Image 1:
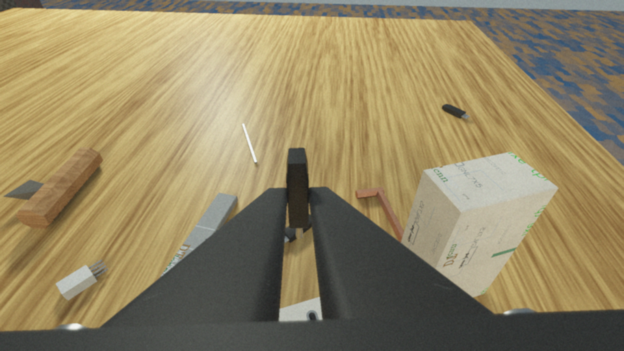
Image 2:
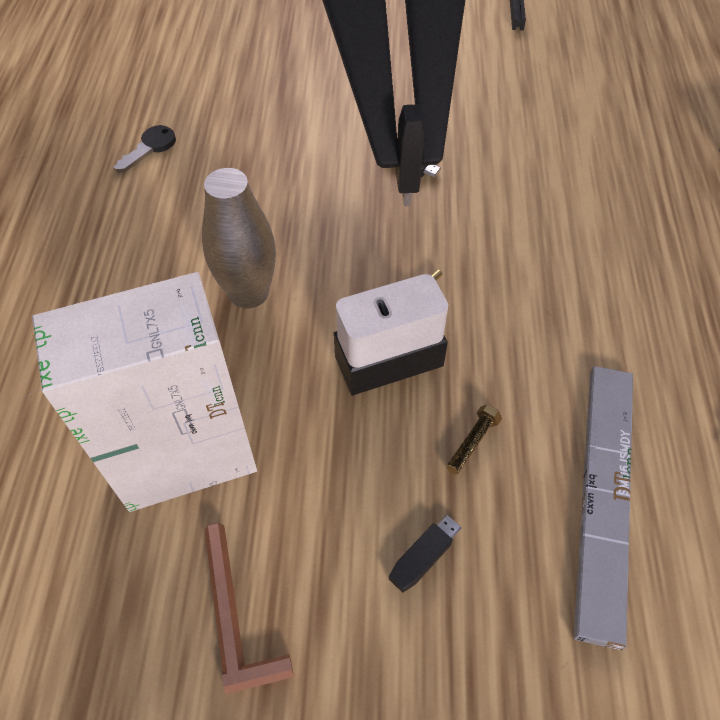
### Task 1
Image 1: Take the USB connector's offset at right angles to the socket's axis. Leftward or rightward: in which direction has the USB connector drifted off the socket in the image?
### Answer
Leftward
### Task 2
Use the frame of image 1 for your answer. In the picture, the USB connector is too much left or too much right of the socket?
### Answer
Too much left
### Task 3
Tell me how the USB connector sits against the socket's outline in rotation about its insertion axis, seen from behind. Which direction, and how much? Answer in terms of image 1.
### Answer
Clockwise, 15 degrees
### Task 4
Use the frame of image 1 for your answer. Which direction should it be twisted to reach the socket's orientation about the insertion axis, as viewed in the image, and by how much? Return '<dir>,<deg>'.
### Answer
counterclockwise,15
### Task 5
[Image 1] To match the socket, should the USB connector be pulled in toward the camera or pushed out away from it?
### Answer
Pulled in
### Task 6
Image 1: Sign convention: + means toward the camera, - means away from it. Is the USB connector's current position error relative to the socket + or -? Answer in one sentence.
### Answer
The error is -.
